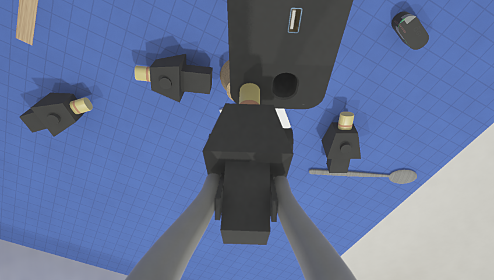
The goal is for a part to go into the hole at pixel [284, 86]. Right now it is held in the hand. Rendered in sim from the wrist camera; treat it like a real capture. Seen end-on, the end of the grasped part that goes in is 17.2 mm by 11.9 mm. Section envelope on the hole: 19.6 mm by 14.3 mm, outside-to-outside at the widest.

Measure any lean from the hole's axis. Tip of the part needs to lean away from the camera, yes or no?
Yes
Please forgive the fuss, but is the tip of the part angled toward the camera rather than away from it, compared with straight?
Yes
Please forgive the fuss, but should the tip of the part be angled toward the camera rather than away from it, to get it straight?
No
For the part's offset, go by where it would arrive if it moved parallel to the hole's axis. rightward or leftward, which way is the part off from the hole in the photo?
leftward
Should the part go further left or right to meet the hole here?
right
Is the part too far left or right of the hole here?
left
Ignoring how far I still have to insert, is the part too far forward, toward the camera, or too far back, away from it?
It's too far back.
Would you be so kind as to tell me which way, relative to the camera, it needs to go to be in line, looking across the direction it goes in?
Toward the camera
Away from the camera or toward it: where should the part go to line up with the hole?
Toward it
